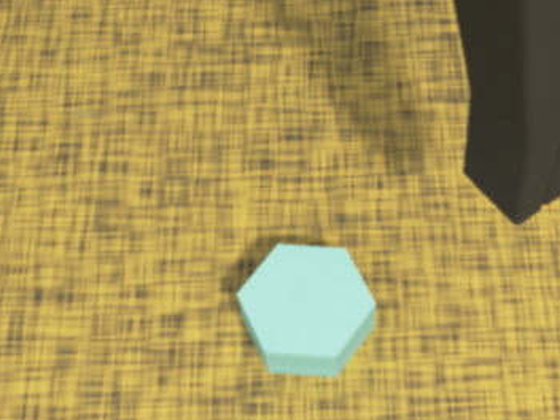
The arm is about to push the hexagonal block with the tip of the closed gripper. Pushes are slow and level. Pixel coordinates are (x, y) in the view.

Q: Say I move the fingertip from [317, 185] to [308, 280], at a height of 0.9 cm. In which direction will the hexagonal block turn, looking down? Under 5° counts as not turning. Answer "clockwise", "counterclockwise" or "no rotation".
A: no rotation
